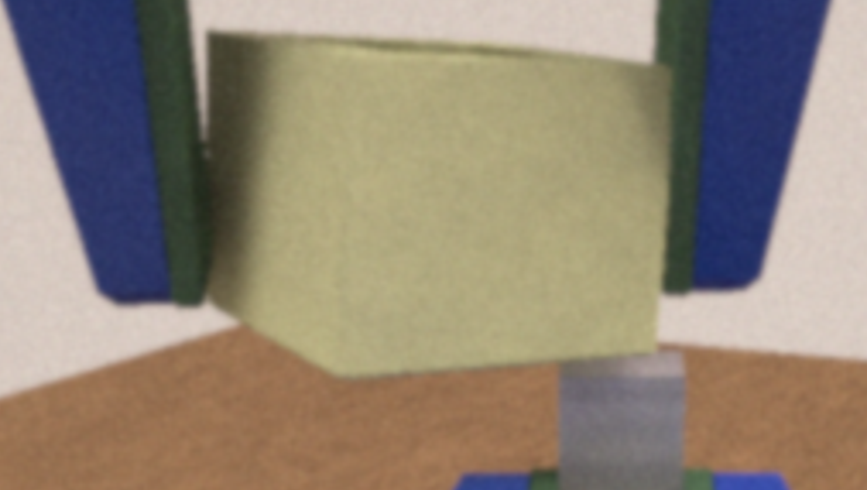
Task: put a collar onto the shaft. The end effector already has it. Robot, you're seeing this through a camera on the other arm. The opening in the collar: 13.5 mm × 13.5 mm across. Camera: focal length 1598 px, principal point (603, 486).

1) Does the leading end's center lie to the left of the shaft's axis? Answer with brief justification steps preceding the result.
Leading end at (426, 329), shaft at (621, 363)
Gap along the axis ≈ 2.4 mm
Pushed straight on, it lands at (427, 363)
Its miss has a component of 193.6 px to the left
Scale that way ≈ 14.45 px/mm
Offset = 193.6 / 14.45 = 13.4 mm
Answer: yes

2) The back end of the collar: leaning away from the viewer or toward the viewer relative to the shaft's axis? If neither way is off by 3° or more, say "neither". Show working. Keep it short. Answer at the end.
Leading end at (426, 329)
10 mm back along its center line: (431, 182)
If it were straight, that would be at (421, 182)
The difference has a component of 0.2 px toward the viewer
At about 1.87 px/mm, that's 0.2 / 1.87 = 0.1 mm
Its back end leans asin(0.1 / 10) = 1° that way, so its leading end points away from the viewer
Answer: neither

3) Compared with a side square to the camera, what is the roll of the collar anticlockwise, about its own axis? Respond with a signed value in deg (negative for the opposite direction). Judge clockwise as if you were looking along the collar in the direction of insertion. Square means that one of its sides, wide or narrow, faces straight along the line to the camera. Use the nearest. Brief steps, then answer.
Across its leading end, its midline runs from (265, 339) to (570, 319)
Square to the camera, that would run from (253, 321) to (595, 336)
So it's rolled about 28° anticlockwise
Answer: 28

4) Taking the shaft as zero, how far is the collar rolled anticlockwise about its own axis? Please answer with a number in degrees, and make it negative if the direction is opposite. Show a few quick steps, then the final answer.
Across its leading end, its midline runs from (265, 339) to (570, 319)
Matched to the shaft, that would run from (256, 317) to (595, 340)
So it's rolled about 34° anticlockwise
Answer: 34

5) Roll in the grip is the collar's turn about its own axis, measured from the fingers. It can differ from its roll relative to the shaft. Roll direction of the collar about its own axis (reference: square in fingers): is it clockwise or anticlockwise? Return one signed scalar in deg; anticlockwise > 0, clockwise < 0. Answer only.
26
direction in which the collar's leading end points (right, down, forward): [-0.07, 0.95, 0.30]
